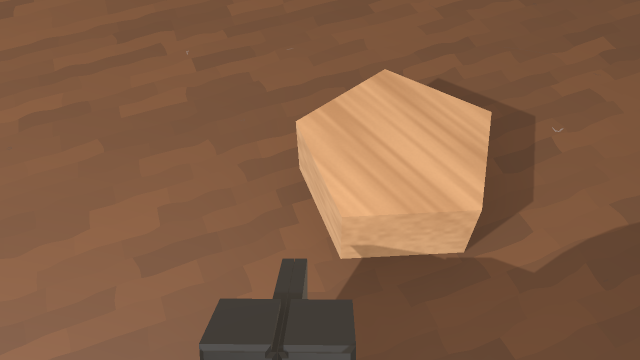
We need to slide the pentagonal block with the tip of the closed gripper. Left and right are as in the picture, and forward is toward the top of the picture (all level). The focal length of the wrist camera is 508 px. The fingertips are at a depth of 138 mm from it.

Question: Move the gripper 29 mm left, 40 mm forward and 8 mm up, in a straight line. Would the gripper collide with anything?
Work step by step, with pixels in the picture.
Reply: Path of the gripper's tip: (295, 293) to (204, 160)
Height above the table: 19 mm to 27 mm
Nothing is in the way.
Answer: No

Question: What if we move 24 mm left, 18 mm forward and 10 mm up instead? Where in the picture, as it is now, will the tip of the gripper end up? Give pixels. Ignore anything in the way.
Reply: (209, 216)
